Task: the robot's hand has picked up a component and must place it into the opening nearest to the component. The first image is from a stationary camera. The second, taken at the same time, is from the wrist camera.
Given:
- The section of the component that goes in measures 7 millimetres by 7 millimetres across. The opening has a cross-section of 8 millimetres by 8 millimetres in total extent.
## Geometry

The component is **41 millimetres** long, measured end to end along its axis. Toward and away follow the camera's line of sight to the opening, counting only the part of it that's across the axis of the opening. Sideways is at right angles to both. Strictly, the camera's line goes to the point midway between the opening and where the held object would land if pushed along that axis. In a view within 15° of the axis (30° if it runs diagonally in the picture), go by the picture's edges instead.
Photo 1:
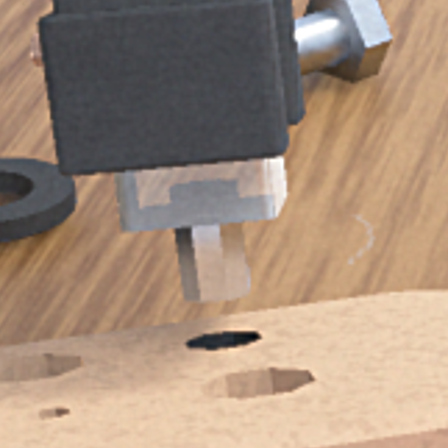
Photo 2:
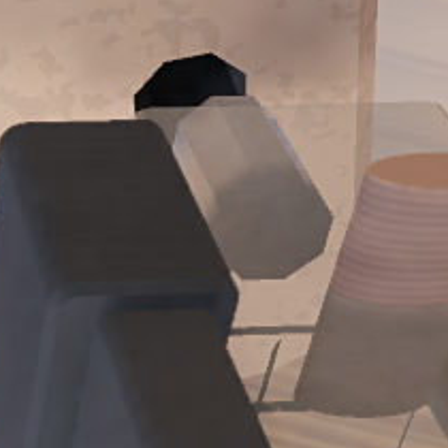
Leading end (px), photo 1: (217, 296)
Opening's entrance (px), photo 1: (223, 340)
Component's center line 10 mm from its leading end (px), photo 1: (205, 203)
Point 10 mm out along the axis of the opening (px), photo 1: (211, 248)
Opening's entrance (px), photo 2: (190, 104)
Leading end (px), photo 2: (221, 136)
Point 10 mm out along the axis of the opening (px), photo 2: (221, 181)
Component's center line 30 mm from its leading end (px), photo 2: (377, 431)
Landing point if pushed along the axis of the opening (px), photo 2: (207, 102)
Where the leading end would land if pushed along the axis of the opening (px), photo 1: (223, 337)

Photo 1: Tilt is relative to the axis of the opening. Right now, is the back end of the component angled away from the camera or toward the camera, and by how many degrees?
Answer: Away from the camera, 3 degrees

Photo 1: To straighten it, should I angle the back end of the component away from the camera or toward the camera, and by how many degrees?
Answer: Toward the camera, 3 degrees

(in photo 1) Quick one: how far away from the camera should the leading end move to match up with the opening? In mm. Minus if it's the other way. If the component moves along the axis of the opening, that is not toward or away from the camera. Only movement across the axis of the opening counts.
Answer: -1.2

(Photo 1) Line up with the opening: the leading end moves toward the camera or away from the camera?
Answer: Toward
